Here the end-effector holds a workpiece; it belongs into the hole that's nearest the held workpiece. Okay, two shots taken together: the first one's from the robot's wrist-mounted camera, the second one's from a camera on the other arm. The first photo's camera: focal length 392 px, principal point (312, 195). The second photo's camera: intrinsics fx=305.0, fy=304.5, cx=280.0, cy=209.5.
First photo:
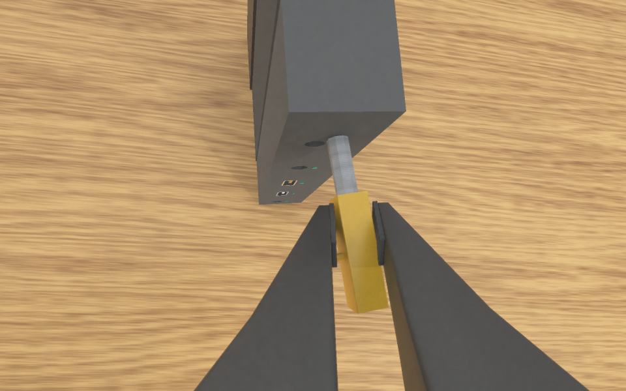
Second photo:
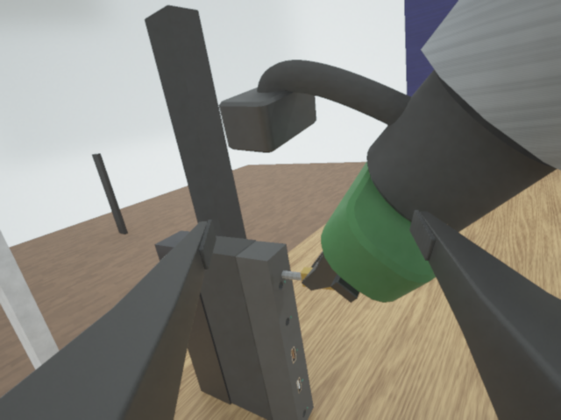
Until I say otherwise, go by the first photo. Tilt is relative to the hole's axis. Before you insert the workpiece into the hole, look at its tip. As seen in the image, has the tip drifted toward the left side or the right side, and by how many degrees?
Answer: The left side, 5 degrees

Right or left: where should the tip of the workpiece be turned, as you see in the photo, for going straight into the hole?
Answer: right

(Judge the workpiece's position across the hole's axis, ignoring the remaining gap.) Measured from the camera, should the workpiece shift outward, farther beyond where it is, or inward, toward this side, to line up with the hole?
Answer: Outward

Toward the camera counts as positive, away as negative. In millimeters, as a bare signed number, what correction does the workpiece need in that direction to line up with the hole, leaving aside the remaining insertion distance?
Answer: -5.4

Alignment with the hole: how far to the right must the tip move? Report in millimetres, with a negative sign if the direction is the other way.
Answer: -6.5

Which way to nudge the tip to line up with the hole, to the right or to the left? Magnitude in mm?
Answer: left, 6.5 mm

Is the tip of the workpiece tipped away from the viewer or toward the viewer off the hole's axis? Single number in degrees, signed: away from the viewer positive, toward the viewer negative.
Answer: -1
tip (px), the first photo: (337, 138)
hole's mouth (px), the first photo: (315, 143)
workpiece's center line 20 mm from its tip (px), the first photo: (349, 208)
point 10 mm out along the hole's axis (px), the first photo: (317, 177)
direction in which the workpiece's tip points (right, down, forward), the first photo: [-0.17, -0.98, 0.11]
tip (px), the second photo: (283, 274)
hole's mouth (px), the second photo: (280, 285)
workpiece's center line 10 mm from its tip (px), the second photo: (295, 275)
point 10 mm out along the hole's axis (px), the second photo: (292, 287)
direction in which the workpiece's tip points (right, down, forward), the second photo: [-0.90, 0.00, 0.44]
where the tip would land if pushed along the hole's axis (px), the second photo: (282, 274)
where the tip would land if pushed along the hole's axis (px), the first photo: (337, 137)
